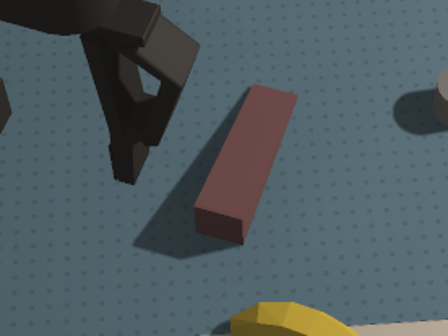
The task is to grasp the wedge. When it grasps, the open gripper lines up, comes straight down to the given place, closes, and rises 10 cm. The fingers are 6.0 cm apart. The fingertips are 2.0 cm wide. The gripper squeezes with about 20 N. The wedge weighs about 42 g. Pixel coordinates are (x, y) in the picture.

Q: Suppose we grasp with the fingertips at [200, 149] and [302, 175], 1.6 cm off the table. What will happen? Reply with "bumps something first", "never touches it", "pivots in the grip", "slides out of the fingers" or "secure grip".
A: secure grip
